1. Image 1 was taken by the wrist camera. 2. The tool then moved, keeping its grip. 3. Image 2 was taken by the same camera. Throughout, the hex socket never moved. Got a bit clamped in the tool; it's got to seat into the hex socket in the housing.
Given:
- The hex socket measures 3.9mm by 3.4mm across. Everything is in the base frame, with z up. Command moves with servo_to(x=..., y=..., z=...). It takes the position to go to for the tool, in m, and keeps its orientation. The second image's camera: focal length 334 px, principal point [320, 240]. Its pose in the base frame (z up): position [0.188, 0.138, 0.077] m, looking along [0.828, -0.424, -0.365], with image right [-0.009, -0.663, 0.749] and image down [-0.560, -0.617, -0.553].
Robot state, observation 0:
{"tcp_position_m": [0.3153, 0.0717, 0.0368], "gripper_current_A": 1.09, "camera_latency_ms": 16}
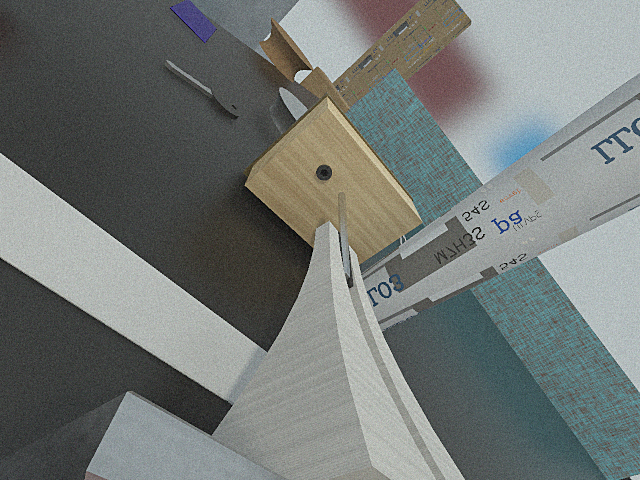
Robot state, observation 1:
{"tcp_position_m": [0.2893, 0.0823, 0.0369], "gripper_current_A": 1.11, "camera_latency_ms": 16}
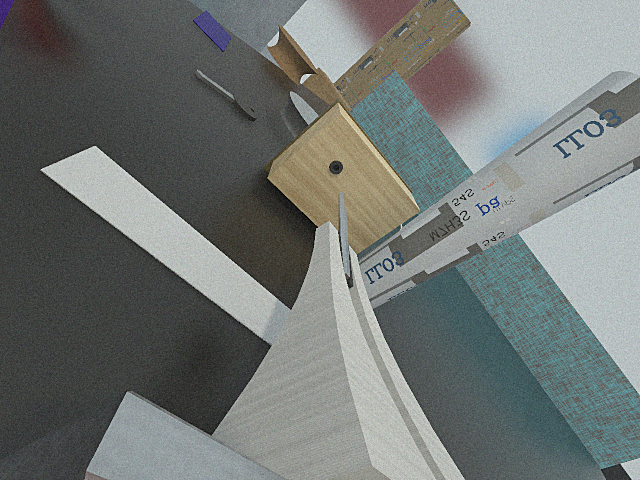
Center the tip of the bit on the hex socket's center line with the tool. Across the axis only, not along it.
servo_to(x=0.2893, y=0.0818, z=0.0351)
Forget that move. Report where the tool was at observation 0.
[0.3153, 0.0717, 0.0368]
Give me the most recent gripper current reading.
1.11 A
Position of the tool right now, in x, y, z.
[0.2893, 0.0823, 0.0369]
